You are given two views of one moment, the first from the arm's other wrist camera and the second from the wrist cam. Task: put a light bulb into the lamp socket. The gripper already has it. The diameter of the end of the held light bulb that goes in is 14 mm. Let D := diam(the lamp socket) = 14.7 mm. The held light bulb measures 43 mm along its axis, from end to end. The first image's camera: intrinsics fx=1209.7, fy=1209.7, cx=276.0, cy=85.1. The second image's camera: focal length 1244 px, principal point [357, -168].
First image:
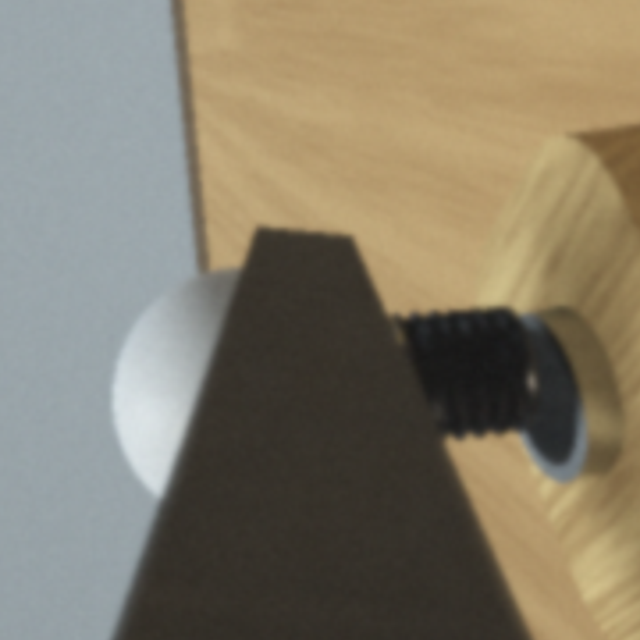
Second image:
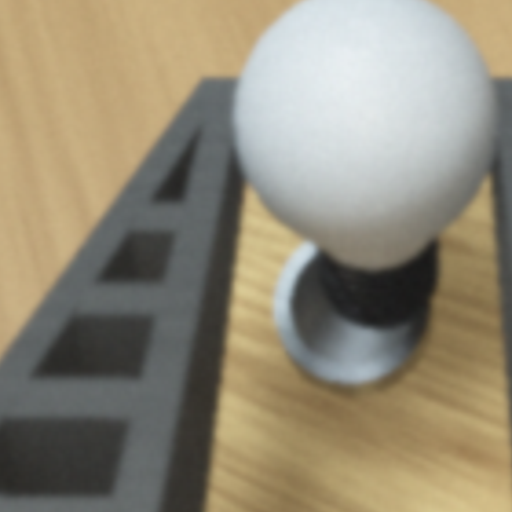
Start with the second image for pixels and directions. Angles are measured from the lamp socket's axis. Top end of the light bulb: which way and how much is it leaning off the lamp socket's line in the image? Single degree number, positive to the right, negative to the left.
3°
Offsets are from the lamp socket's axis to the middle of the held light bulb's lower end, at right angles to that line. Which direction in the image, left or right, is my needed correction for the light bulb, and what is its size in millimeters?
Left, 4 mm
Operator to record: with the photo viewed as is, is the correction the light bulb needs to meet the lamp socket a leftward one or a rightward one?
Leftward
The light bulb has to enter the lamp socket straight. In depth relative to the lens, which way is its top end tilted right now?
Away from the lens
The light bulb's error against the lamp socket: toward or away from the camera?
Away
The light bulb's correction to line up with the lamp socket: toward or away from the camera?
Toward
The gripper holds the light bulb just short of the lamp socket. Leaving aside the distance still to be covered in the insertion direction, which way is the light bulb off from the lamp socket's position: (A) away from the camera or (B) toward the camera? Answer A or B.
A
